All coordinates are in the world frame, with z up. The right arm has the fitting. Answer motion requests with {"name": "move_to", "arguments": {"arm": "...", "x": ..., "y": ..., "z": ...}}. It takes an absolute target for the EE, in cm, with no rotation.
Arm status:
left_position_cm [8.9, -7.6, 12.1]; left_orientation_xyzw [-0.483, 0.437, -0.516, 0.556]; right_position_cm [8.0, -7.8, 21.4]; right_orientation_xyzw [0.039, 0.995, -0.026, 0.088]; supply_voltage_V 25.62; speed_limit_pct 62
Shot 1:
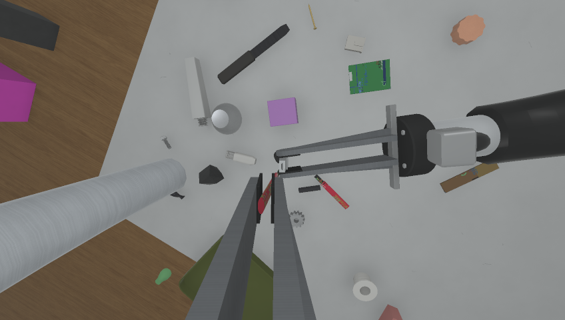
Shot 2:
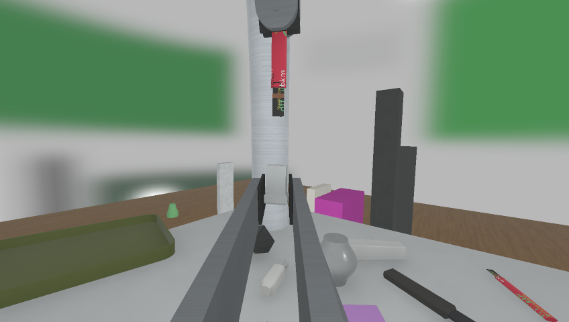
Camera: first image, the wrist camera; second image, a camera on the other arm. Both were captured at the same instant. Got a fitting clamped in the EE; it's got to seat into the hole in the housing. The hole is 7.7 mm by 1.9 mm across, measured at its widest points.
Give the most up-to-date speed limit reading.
62%
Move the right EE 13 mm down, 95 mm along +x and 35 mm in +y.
{"name": "move_to", "arguments": {"arm": "right", "x": 17.5, "y": -4.3, "z": 20.1}}
